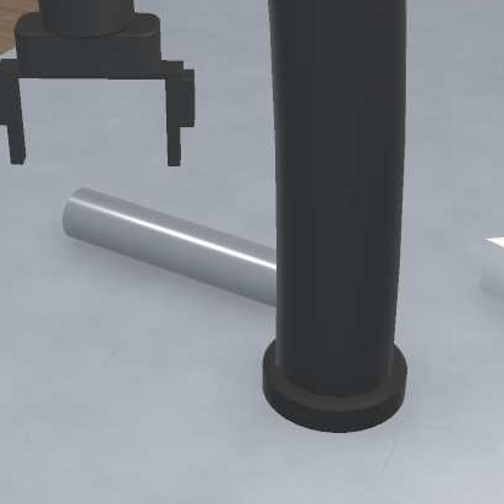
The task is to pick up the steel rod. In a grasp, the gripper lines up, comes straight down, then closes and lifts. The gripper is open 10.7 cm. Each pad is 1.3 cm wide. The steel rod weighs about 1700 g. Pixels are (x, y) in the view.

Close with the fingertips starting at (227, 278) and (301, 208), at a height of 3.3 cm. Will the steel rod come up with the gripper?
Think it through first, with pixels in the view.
Way in: clear.
The fingers overlap it by 0.5 cm from their tips.
They only catch its edge, so the first finger pushes it aside.
Answer: No.
